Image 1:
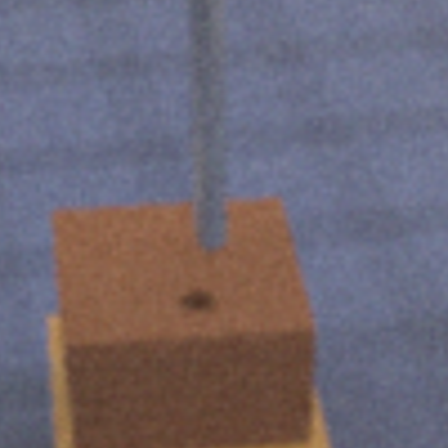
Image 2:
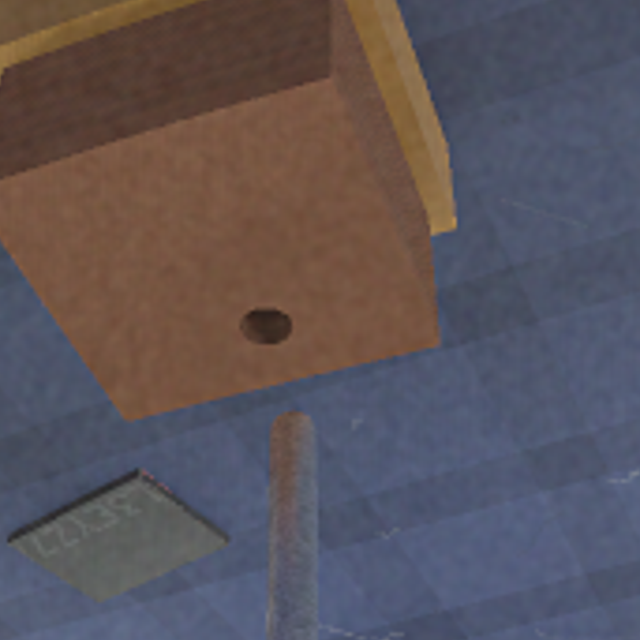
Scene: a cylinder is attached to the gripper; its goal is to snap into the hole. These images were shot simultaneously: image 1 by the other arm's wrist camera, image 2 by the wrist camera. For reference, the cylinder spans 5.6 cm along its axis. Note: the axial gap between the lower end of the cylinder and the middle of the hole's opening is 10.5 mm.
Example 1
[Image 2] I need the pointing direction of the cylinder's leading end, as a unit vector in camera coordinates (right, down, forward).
[-0.04, -0.82, 0.58]
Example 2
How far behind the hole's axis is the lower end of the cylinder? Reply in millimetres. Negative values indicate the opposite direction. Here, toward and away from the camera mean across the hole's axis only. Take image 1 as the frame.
-3.2
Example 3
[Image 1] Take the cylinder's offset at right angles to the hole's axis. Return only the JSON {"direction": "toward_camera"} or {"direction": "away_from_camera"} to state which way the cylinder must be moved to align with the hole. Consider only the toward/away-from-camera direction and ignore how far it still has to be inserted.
{"direction": "away_from_camera"}
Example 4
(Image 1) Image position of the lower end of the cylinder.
(211, 249)
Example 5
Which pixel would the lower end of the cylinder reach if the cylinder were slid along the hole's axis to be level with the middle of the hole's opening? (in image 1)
(212, 313)
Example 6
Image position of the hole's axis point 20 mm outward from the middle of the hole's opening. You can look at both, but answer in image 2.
(262, 474)
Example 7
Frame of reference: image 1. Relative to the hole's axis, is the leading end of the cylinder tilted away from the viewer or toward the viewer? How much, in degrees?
0°
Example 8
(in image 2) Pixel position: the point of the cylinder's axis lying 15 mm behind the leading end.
(292, 535)
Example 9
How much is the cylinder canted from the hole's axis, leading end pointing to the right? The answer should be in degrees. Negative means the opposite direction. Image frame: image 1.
0
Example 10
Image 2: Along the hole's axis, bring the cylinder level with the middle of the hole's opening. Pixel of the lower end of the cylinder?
(293, 343)
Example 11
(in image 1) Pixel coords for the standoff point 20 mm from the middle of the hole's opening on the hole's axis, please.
(193, 175)
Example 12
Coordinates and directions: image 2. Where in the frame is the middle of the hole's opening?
(266, 326)
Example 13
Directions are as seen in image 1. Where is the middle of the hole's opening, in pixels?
(197, 301)
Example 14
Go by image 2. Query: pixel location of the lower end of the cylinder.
(293, 416)
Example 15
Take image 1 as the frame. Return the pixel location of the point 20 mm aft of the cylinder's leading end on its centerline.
(208, 113)
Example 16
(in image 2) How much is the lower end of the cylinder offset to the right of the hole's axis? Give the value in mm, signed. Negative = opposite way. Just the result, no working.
+2.9
